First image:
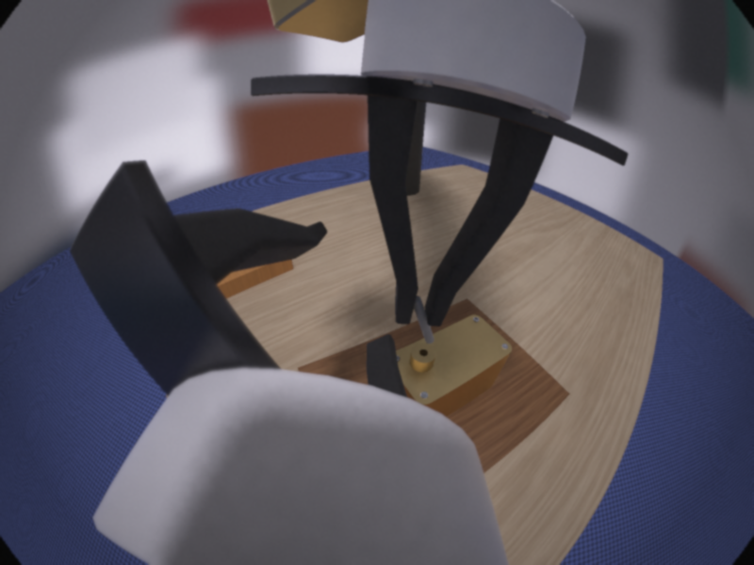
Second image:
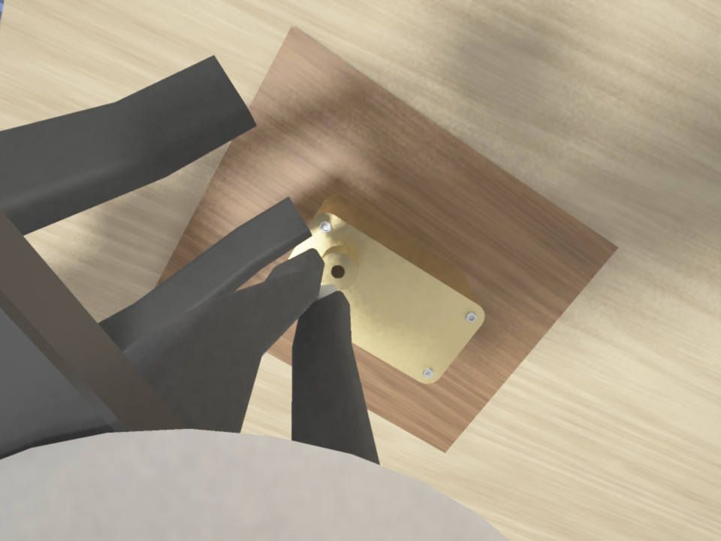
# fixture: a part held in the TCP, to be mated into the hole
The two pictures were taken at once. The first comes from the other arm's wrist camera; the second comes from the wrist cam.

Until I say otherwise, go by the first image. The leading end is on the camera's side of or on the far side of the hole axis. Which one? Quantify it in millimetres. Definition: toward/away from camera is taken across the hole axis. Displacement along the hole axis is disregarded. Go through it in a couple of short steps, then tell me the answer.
The first image: leading end at (430, 340), hole at (423, 352)
The second image: leading end at (331, 290), hole at (337, 271)
Let g be the gap along the axis, d the offset away from the first image's camera, and s the offset to the right in the first image
s ≈ 2.0 mm
In the first image it looks 6.8 mm out along the axis: 0.63 g + 0.78 d - 0.01 s = 6.8
In the second image it looks -0.6 mm across the axis (right is positive): 0.89 d + 0.46 s = -0.6
Solving: g = 12.9 mm, d = -1.7 mm
Answer: camera's side, 1.7 mm
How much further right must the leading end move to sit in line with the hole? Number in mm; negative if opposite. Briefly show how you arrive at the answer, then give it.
Leading end at (430, 340), hole at (423, 352)
Gap along the axis ≈ 13.1 mm
Pushed straight in, it lands at (426, 355)
Its miss has a component of 3.6 px right
Scale that way ≈ 1.76 px/mm
Offset = 3.6 / 1.76 = 2.0 mm
Answer: -2.0
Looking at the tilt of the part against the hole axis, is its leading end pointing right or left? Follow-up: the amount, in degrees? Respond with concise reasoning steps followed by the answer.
Leading end at (430, 340)
30 mm back along its center line: (416, 300)
If it were straight, that would be at (438, 297)
The difference has a component of 21.5 px left
At about 2.18 px/mm, that's 21.5 / 2.18 = 9.9 mm
Its rear end leans asin(9.9 / 30) = 19° that way, so its leading end points right
Answer: right, 19°
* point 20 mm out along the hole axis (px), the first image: (428, 328)
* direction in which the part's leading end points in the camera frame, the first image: [0.33, 0.75, 0.58]
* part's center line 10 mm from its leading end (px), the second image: (322, 292)
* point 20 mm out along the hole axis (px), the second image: (332, 291)
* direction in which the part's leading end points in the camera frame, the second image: [0.20, -0.01, 0.98]
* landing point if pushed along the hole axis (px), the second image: (334, 278)
